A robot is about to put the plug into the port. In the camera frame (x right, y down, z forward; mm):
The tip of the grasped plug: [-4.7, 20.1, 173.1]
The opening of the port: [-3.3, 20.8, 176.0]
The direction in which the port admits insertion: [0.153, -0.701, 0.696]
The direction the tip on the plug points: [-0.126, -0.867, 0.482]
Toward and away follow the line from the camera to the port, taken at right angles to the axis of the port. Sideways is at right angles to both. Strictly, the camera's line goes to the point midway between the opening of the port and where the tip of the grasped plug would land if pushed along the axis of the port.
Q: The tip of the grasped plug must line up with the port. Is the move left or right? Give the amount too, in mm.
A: 1 mm right

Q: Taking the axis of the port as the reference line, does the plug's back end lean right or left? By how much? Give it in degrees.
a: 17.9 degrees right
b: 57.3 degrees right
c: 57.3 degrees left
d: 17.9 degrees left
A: a

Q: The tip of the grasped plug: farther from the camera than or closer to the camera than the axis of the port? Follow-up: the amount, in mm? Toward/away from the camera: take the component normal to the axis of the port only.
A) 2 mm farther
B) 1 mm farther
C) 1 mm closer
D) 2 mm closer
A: D

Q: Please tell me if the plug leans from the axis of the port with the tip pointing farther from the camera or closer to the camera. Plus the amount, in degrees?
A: 13.7 degrees closer
